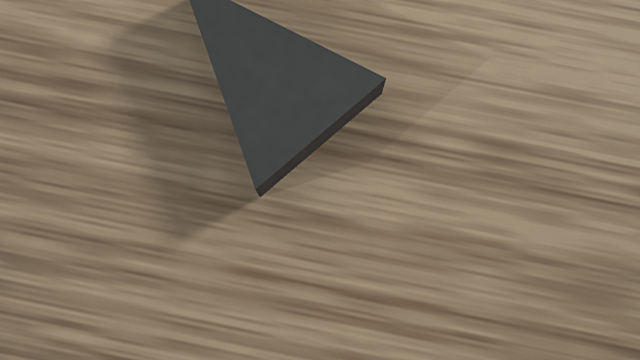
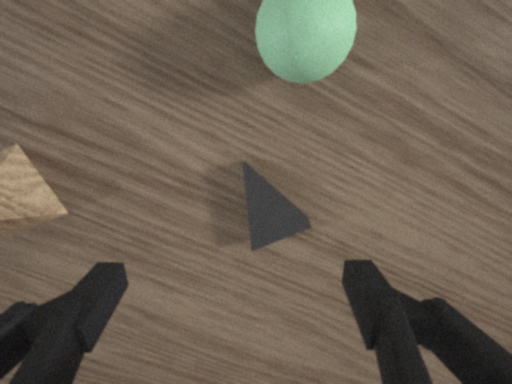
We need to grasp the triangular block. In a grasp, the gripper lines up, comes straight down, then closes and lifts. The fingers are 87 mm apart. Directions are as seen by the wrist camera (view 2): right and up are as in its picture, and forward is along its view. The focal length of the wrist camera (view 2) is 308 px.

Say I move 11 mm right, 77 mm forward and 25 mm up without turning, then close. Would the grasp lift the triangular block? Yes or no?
No
